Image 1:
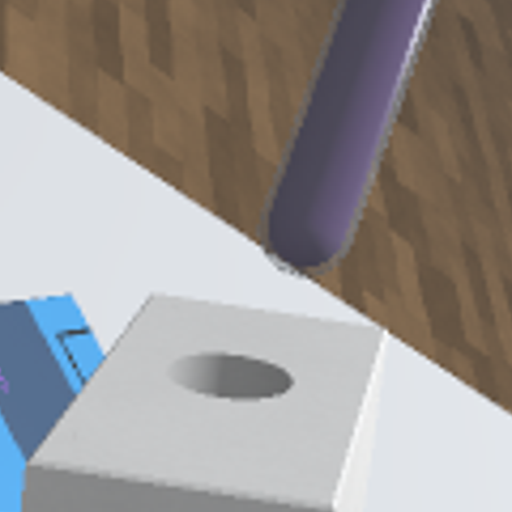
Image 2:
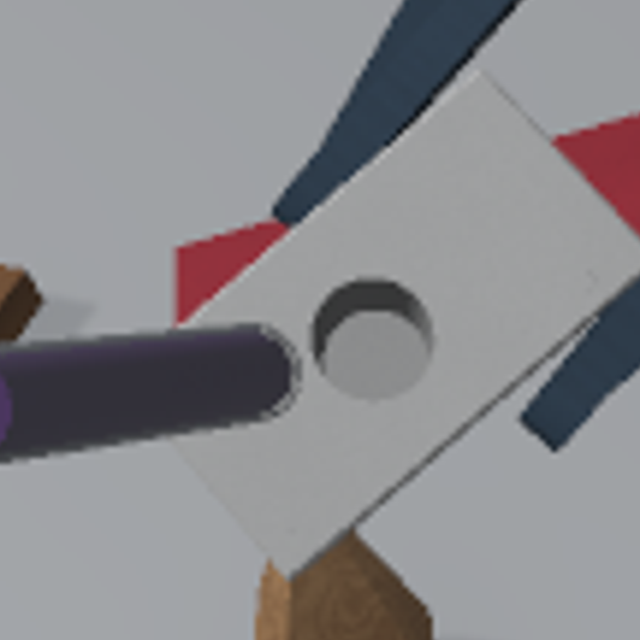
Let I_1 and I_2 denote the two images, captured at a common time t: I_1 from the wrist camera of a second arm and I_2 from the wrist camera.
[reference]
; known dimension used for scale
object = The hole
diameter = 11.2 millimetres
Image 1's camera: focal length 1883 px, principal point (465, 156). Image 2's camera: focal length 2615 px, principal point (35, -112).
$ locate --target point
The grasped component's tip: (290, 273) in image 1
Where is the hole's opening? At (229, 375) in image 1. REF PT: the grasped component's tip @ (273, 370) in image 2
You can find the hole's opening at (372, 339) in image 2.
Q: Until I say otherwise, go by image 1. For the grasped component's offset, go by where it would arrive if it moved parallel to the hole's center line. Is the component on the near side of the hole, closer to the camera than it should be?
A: No
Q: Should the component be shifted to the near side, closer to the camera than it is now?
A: Yes
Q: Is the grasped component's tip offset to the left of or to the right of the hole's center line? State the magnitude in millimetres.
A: 4.2 mm right
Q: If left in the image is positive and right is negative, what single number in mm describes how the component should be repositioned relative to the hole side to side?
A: +4.2 mm
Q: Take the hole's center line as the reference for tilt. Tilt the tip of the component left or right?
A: Right
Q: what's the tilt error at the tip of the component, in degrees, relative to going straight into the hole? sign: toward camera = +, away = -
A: +20°
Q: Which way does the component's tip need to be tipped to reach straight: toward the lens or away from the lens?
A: Away from the lens, by 20°.
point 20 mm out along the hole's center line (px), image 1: (256, 157)
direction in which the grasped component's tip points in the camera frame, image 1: [-0.32, 0.93, -0.15]
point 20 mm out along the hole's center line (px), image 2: (369, 324)
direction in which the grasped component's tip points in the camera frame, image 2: [0.51, 0.10, 0.85]
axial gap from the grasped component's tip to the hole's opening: 7.5 mm
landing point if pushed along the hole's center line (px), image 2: (277, 374)
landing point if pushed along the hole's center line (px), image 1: (280, 350)
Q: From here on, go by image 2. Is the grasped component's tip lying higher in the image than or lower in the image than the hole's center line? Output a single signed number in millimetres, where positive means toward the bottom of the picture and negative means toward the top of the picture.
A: +3.1
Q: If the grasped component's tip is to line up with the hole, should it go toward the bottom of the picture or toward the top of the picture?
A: up
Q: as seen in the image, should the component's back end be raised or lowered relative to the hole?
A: it should be raised.
